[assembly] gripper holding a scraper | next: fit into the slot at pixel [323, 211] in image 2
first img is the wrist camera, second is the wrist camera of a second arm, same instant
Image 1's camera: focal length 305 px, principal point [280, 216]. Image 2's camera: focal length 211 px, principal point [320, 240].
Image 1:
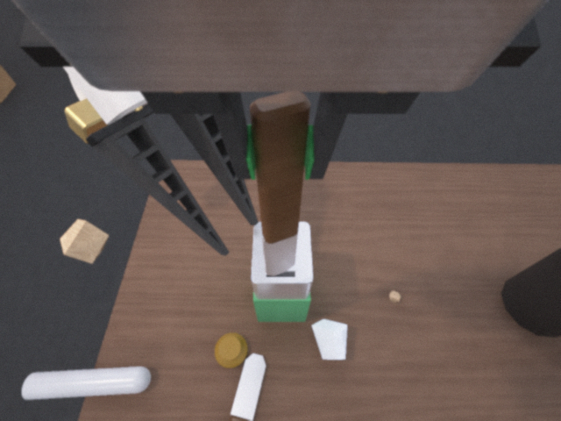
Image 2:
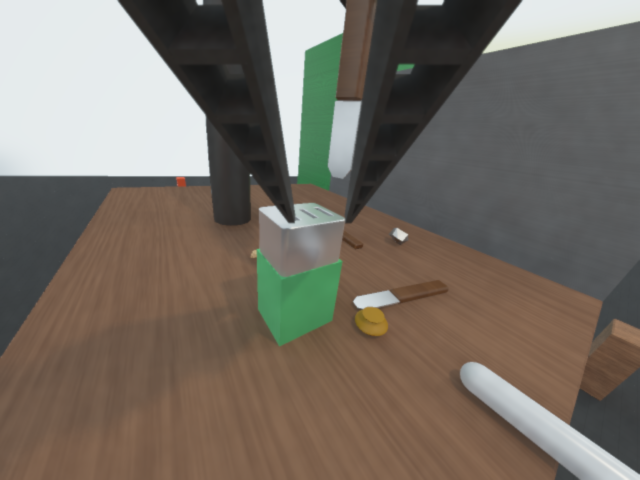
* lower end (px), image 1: [280, 272]
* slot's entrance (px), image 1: [280, 273]
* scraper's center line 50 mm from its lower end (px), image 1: [280, 239]
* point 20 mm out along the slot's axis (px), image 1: [280, 263]
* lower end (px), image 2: [337, 177]
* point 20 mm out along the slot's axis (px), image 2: [325, 189]
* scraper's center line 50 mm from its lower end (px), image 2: [347, 111]
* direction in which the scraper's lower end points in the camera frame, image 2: [-0.10, 0.90, 0.43]
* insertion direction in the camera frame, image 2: [-0.10, 0.90, 0.43]
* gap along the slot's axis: 2.98 cm
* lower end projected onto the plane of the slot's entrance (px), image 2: [333, 210]
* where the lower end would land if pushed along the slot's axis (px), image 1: [280, 287]
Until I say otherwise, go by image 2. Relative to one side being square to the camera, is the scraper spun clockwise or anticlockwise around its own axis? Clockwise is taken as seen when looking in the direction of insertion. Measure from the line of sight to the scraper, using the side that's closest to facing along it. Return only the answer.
clockwise
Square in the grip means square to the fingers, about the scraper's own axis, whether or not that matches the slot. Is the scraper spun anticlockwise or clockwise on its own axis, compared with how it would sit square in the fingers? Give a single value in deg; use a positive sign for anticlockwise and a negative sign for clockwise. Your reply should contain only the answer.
22
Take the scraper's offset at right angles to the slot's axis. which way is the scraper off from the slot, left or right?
right
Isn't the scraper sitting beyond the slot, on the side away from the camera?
Yes
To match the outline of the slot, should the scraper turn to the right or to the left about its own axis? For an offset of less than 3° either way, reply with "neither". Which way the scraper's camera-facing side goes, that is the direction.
left
